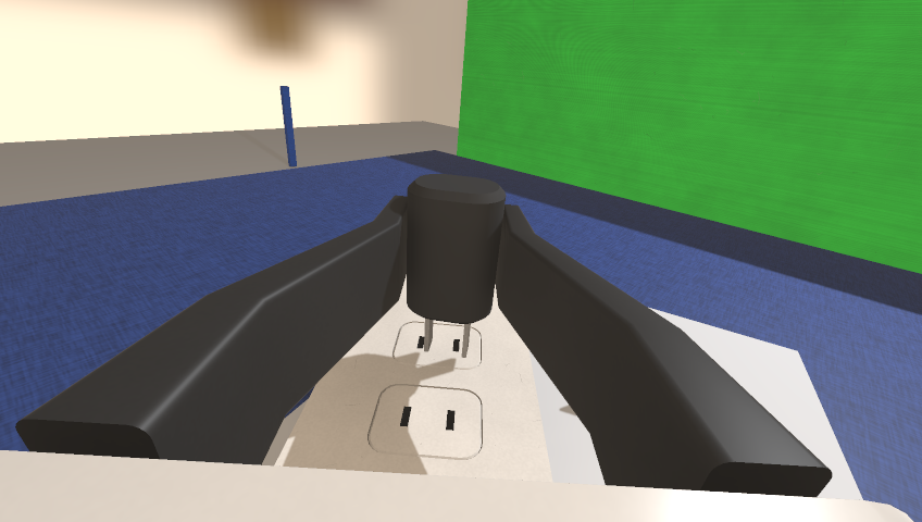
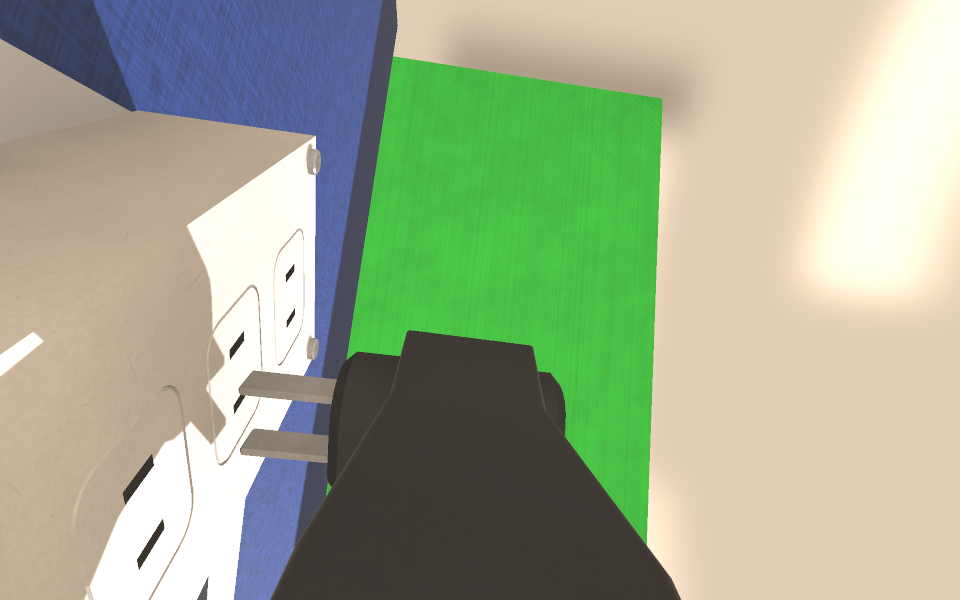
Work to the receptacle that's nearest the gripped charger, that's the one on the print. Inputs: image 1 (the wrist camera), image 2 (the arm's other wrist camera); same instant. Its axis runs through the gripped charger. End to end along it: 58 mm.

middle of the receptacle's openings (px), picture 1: (438, 343)
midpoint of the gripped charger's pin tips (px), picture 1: (446, 349)
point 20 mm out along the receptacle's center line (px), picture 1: (441, 296)
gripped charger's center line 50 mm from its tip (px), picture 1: (455, 209)
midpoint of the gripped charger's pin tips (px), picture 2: (245, 412)
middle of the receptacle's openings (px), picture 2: (238, 372)
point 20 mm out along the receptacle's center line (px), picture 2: (342, 383)
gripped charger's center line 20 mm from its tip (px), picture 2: (354, 423)
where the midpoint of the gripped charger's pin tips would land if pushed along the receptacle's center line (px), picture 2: (224, 410)
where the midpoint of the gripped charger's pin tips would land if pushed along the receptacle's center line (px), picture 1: (445, 358)

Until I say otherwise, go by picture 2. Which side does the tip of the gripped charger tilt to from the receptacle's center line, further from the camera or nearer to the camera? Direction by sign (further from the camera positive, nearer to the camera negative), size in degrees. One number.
1

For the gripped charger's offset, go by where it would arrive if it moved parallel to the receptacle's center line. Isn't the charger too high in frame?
No

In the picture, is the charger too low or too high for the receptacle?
It's too low in the picture.

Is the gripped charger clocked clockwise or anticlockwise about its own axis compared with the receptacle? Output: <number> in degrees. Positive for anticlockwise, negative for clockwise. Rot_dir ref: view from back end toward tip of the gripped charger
-6

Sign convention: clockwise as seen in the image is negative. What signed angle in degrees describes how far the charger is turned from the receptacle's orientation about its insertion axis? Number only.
-6

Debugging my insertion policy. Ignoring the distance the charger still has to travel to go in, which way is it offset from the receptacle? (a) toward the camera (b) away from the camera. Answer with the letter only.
a

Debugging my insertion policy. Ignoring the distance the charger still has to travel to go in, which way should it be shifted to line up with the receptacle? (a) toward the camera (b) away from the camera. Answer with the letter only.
b

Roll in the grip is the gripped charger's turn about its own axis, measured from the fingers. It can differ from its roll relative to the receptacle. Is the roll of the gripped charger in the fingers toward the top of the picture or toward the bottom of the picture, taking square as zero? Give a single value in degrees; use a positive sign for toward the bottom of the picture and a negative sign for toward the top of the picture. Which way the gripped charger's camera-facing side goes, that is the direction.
-8

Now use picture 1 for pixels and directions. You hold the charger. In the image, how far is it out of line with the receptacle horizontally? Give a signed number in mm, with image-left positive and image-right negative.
-2.8 mm

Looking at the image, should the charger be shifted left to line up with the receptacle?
Yes
